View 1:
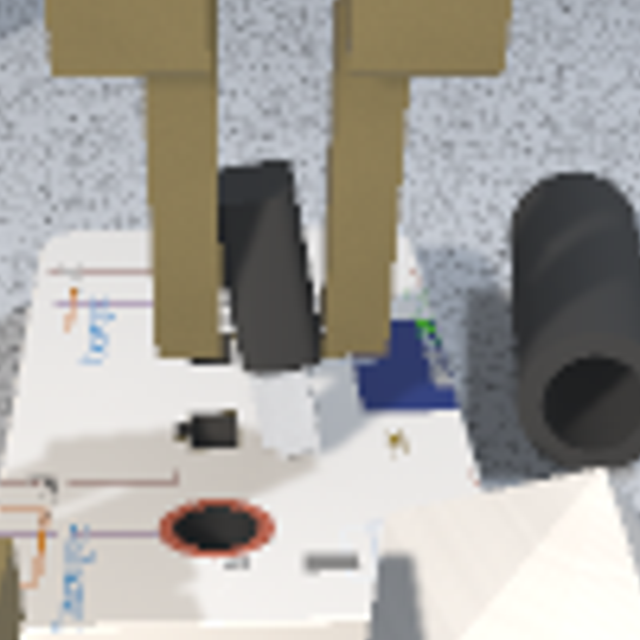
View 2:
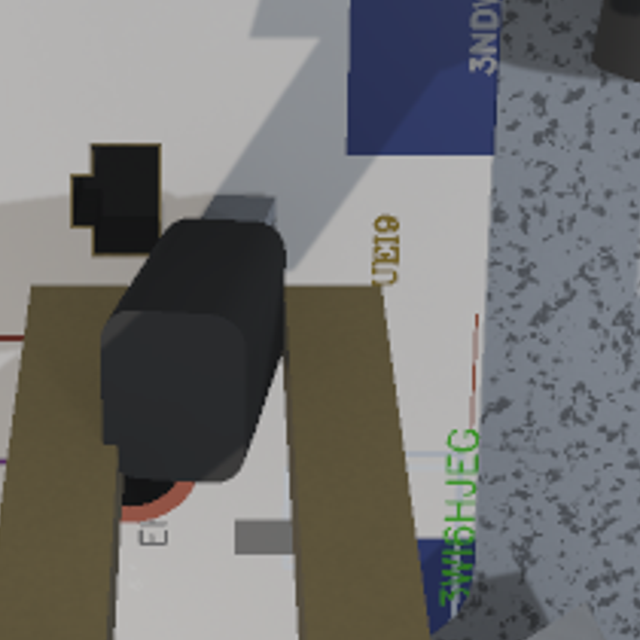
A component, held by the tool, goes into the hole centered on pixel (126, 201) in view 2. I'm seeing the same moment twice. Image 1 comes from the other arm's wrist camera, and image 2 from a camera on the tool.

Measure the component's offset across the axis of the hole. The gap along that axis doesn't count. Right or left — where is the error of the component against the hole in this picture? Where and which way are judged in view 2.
Right
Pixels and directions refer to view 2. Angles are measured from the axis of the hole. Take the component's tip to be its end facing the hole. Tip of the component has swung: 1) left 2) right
2
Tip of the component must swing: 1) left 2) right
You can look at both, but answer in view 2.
1
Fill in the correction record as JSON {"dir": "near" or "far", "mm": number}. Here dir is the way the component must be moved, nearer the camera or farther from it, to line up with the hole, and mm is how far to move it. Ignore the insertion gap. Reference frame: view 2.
{"dir": "near", "mm": 4}
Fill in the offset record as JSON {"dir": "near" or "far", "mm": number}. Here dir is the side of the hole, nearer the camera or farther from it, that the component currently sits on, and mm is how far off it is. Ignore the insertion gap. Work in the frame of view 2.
{"dir": "far", "mm": 4}
